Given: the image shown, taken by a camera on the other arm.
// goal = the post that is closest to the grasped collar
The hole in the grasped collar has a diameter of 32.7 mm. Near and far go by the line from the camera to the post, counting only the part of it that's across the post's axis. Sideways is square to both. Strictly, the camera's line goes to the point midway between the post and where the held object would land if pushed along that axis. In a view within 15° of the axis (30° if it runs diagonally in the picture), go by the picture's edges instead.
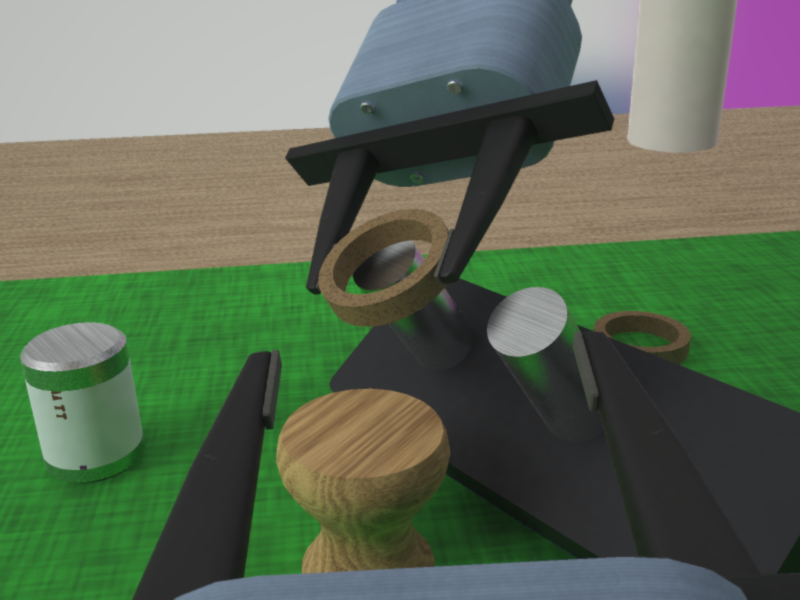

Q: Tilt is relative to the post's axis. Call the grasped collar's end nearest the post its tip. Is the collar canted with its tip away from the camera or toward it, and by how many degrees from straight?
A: Tip toward the camera, 5°
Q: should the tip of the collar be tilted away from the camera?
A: yes
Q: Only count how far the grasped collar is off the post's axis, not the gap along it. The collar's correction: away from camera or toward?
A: Away from the camera.
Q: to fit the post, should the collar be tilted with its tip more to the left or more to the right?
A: right
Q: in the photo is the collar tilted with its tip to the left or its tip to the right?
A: left
